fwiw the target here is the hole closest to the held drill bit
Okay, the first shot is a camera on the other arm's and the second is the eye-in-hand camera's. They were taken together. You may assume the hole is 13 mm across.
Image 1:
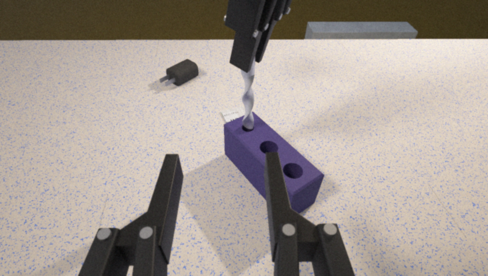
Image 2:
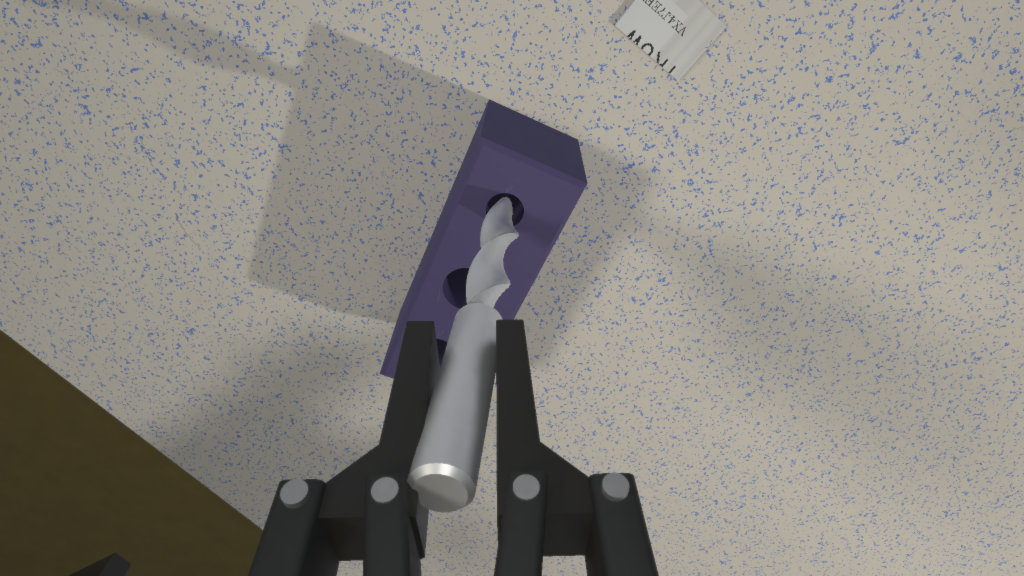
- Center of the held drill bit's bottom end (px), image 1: (247, 126)
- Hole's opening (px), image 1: (247, 127)
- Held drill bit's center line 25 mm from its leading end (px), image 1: (247, 108)
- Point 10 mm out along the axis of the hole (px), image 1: (248, 120)
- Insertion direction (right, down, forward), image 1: [-0.02, 0.71, 0.71]
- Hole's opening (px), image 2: (504, 210)
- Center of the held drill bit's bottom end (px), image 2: (504, 213)
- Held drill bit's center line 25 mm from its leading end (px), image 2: (496, 247)
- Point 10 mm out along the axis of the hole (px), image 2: (503, 223)
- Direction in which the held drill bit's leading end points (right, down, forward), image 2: [0.08, -0.51, 0.85]
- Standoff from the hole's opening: 1.8 mm
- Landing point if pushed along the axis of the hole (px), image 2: (504, 211)
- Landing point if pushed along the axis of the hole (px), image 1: (247, 127)
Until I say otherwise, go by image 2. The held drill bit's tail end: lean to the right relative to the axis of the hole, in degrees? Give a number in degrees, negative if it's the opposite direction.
-3
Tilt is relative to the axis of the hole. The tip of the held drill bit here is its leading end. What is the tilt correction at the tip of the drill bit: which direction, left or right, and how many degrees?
Left, 3°
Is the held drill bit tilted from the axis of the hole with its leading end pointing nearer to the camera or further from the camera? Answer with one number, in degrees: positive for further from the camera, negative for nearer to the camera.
0
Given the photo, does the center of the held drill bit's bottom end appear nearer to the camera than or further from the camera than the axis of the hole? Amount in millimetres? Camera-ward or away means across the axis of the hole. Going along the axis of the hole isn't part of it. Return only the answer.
0.1 mm further
